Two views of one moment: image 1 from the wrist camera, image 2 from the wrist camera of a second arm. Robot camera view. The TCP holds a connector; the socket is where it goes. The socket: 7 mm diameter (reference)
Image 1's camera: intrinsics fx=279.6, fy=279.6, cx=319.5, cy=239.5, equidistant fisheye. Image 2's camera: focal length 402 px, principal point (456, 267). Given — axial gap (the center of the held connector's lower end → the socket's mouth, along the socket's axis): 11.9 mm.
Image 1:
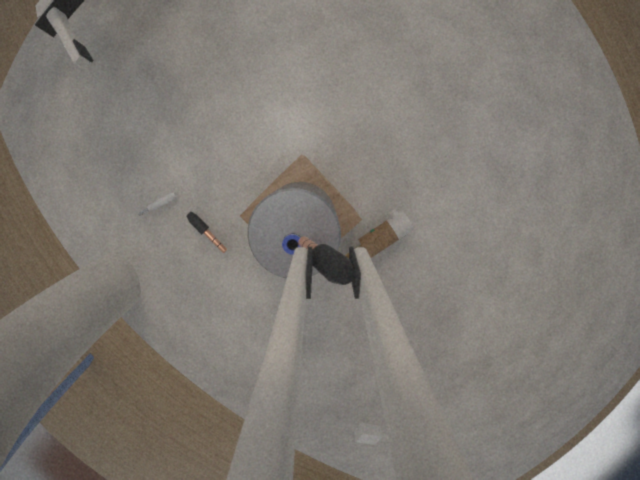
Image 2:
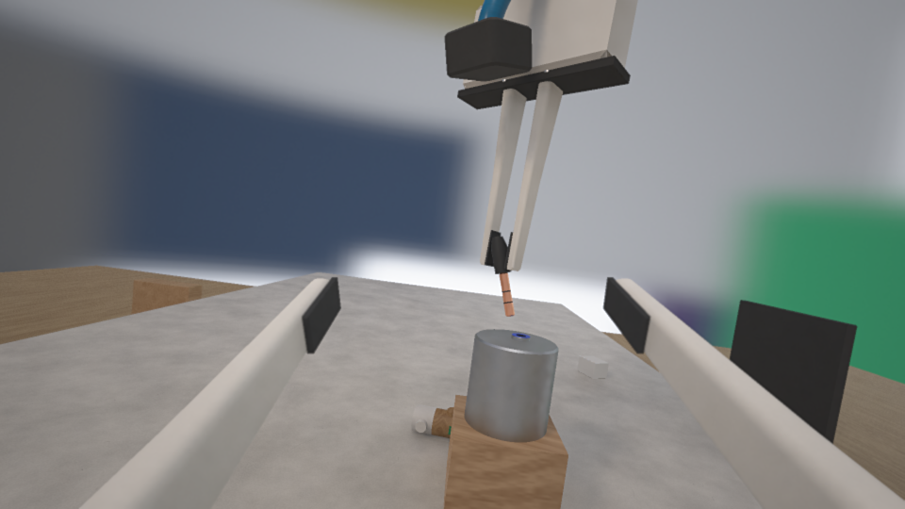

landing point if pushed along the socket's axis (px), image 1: (304, 236)
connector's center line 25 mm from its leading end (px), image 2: (504, 280)
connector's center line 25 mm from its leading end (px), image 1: (318, 253)
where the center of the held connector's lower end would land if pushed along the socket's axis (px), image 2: (508, 333)
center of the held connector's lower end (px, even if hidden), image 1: (303, 242)
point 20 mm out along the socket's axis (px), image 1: (288, 256)
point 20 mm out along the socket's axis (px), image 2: (525, 306)
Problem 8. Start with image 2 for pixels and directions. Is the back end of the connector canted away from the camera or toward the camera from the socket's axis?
away
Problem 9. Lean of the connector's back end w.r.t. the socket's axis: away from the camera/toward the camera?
away
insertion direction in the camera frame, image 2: [-0.13, 0.99, 0.08]
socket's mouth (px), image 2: (521, 335)
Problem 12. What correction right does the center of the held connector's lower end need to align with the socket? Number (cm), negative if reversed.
0.9
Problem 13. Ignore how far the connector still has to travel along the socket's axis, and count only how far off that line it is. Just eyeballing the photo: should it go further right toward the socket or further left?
It should go further right.
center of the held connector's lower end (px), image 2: (510, 316)
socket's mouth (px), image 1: (292, 244)
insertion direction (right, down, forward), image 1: [0.00, -0.27, 0.96]
